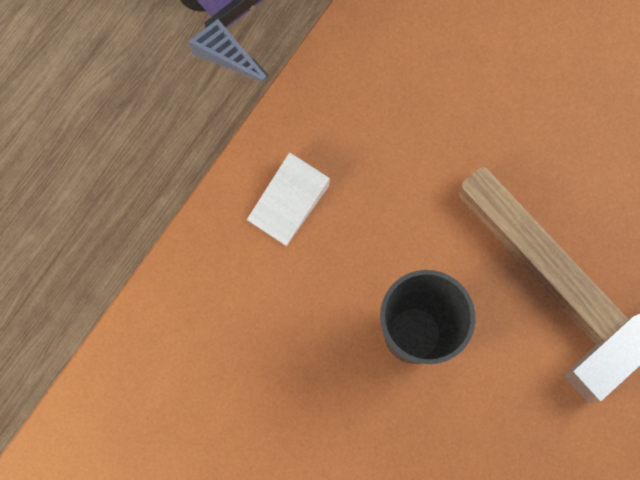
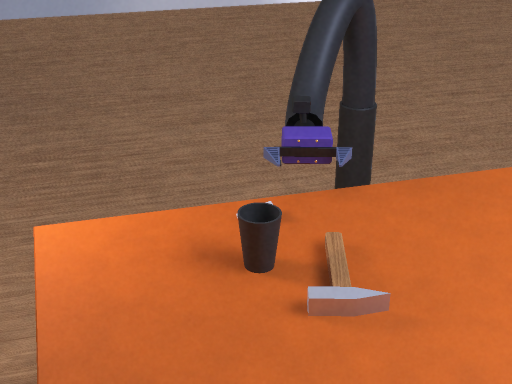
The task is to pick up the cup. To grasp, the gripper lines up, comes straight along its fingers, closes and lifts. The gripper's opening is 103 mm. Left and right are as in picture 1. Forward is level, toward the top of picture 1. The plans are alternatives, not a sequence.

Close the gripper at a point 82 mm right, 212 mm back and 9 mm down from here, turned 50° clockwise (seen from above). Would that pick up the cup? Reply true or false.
false

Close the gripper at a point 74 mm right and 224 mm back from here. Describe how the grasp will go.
It's held firmly, and lifts cleanly.

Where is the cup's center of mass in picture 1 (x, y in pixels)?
(419, 326)

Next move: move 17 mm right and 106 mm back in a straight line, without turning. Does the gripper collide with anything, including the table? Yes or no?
No

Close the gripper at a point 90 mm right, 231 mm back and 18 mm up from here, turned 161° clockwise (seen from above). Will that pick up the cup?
Yes.

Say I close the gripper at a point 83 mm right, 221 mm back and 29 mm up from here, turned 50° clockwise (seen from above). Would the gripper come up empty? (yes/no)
yes
